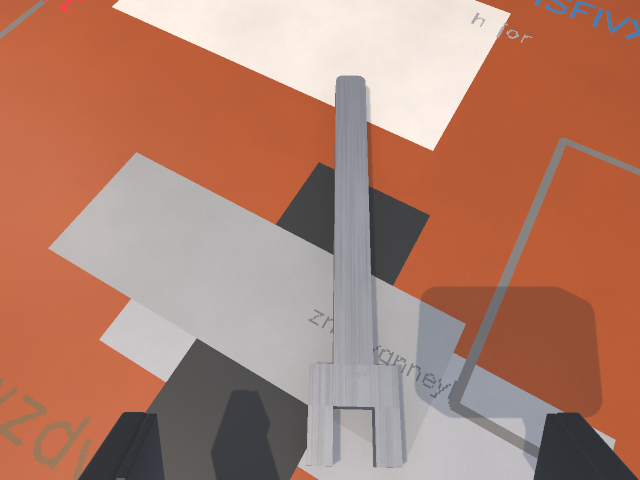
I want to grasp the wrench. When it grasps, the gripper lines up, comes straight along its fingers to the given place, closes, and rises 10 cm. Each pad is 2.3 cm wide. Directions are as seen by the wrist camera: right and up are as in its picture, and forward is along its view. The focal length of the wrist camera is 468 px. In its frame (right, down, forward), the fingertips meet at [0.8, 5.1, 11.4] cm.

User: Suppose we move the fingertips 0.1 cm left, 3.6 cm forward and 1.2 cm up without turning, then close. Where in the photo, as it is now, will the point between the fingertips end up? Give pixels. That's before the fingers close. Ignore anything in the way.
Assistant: [340, 363]

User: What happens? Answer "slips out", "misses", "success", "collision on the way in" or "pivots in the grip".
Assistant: slips out
